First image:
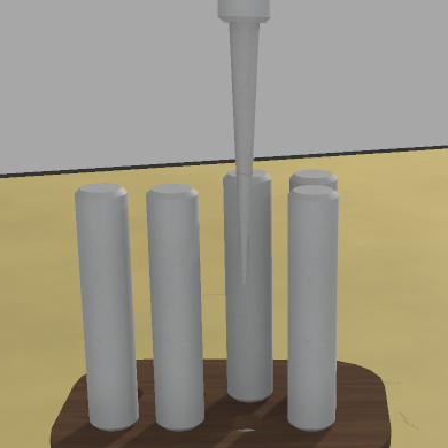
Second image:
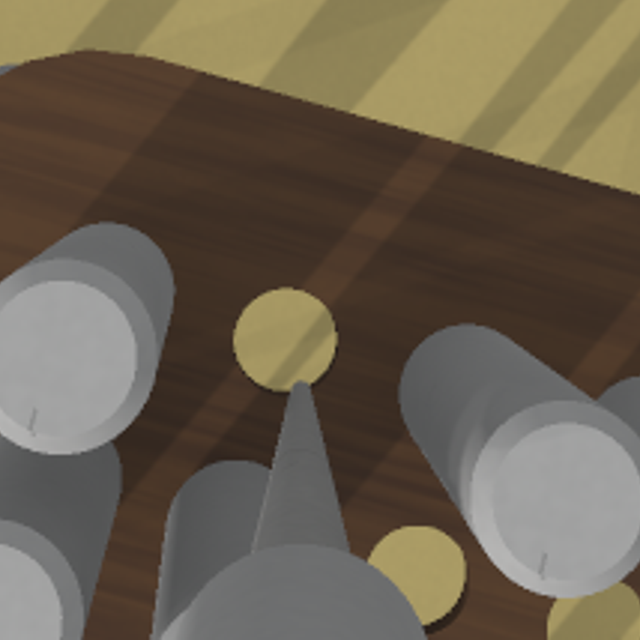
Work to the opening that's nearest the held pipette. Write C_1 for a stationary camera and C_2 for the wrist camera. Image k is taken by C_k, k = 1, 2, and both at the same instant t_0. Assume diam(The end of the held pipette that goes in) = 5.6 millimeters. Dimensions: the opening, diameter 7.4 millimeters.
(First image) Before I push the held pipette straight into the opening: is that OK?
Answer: Not yet. Swing the held pipette's back end 6° to the near side, pivoting on its tip. Then guide it straight in.
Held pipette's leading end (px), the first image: (244, 282)
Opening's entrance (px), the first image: (246, 422)
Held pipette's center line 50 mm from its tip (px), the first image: (244, 16)
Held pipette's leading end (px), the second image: (300, 390)
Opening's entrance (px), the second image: (286, 342)
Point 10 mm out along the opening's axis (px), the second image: (290, 355)
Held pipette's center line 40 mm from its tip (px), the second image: (300, 596)
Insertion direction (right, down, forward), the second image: [-0.04, 0.14, 0.99]
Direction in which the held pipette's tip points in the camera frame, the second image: [0.00, 0.05, 1.00]
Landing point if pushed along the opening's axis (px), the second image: (285, 343)
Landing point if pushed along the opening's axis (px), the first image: (246, 422)
